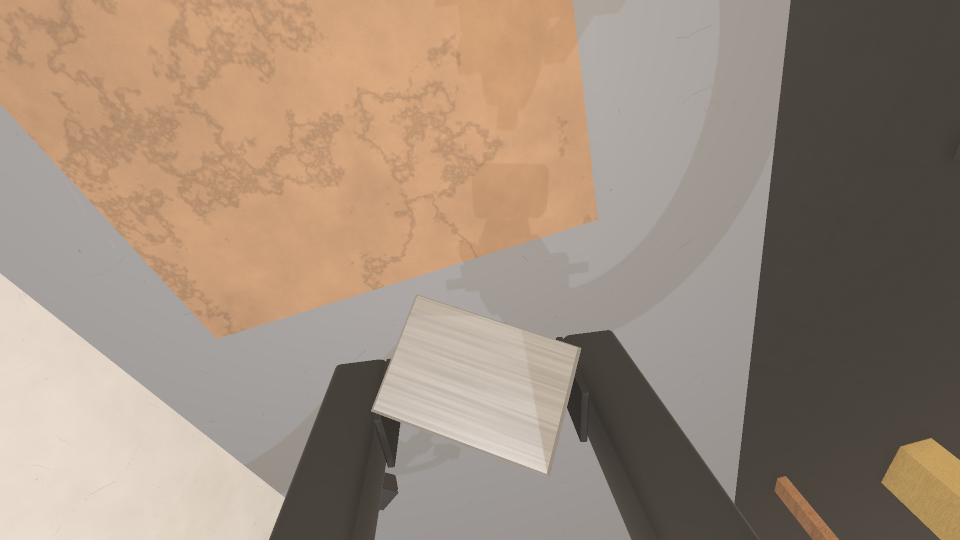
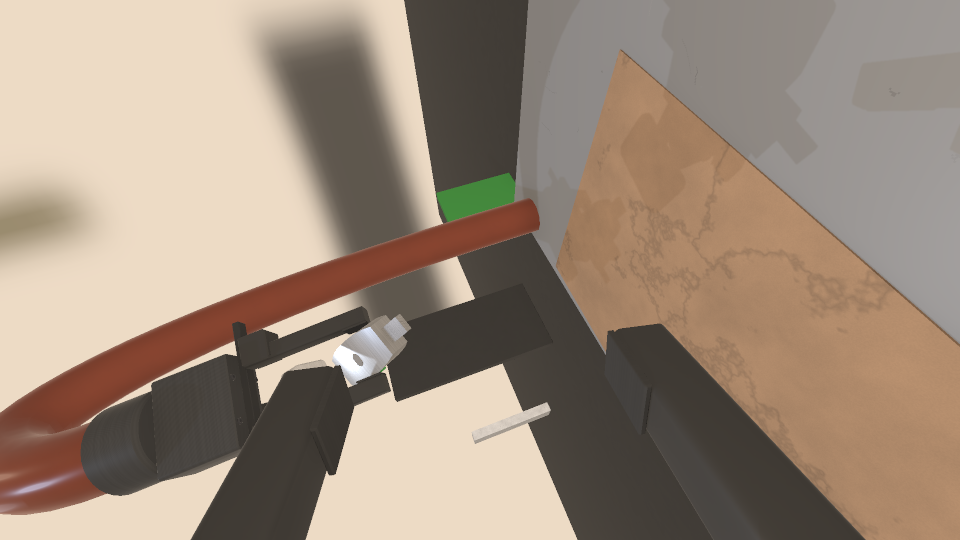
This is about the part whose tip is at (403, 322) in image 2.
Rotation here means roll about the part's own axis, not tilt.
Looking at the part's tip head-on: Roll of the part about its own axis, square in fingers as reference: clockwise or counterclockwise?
counterclockwise
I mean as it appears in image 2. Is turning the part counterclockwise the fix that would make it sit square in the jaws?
no
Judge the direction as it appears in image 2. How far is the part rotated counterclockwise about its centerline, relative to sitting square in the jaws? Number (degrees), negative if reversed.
25.6
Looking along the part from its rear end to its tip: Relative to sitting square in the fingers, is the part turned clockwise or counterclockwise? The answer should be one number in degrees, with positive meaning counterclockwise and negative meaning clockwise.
-25.6
